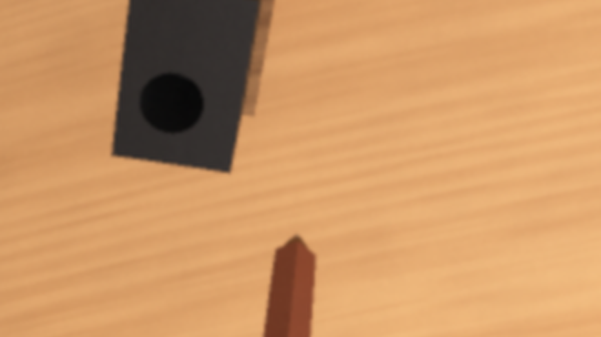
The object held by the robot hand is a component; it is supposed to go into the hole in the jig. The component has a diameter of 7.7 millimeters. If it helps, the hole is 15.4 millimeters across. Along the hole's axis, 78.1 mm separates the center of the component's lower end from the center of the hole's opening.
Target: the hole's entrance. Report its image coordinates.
(171, 103)
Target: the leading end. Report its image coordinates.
(296, 235)
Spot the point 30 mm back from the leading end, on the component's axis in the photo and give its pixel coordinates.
(287, 327)
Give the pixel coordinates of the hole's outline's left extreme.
(139, 97)
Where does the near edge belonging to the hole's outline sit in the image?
(177, 73)
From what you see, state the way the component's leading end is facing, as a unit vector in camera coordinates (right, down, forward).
[0.01, -0.57, 0.82]
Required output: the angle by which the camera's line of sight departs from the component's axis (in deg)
27°
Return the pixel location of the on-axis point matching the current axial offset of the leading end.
(115, 261)
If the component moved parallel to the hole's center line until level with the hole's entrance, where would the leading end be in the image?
(306, 83)
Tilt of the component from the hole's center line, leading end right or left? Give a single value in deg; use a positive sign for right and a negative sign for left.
1
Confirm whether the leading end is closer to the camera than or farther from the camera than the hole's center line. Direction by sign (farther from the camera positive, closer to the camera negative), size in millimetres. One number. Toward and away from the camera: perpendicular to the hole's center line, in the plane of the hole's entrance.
-12
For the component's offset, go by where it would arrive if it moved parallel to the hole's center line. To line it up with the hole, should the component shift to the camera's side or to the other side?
the other side
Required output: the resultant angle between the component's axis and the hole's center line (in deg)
1°
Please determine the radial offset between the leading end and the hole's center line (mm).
32 mm
